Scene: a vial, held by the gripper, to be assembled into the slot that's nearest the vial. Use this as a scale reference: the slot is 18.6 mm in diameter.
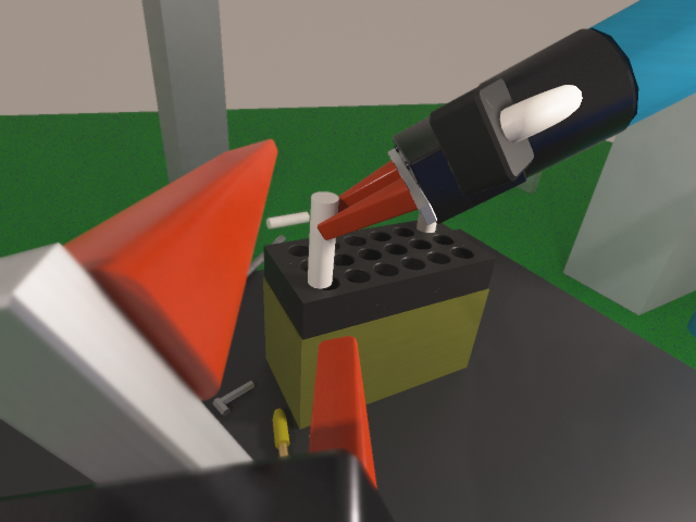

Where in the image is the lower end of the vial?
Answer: (319, 282)
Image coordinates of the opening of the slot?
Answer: (326, 282)
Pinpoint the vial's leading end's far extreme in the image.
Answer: (320, 275)
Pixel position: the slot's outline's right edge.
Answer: (339, 282)
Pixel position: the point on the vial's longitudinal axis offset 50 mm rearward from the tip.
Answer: (323, 218)
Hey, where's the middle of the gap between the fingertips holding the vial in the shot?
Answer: (320, 226)
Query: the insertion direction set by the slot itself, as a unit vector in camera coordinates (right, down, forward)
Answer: [-0.07, 0.87, 0.49]
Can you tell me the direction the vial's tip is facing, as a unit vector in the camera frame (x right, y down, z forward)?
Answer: [-0.08, 0.83, 0.55]
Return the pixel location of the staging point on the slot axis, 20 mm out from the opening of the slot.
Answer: (327, 257)
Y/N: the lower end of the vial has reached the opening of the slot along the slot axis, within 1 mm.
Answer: yes
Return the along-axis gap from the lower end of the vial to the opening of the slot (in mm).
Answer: 0.7 mm
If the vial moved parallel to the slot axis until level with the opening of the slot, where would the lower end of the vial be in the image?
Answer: (319, 283)
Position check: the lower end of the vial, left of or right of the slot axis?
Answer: left
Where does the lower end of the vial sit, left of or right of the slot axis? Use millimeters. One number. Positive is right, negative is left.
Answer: -4.8
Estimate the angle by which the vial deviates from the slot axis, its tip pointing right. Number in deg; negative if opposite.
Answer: -1
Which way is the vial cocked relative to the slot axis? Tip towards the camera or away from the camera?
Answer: away
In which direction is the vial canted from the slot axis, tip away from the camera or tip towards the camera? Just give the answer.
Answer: away
